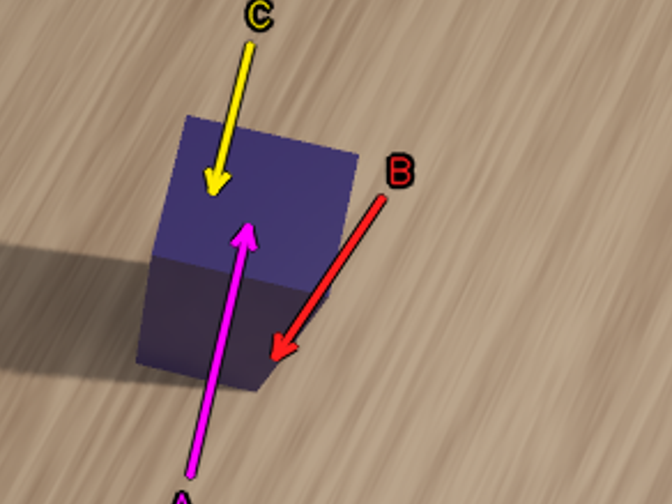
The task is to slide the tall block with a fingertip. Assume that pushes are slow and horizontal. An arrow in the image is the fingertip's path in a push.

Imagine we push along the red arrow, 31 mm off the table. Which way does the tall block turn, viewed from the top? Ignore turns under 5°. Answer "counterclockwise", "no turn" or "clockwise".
clockwise
